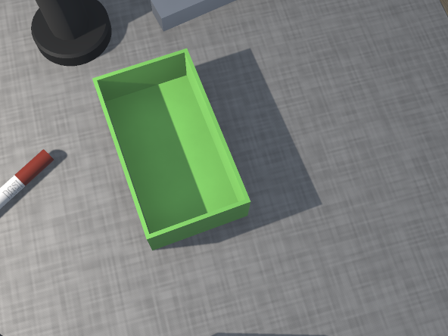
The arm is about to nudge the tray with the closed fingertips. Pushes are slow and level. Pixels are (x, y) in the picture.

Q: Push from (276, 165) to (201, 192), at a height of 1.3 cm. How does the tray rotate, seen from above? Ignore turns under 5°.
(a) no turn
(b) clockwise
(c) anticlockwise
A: b

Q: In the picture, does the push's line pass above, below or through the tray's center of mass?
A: Below it

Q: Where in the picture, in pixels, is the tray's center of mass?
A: (170, 149)

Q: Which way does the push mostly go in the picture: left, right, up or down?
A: left
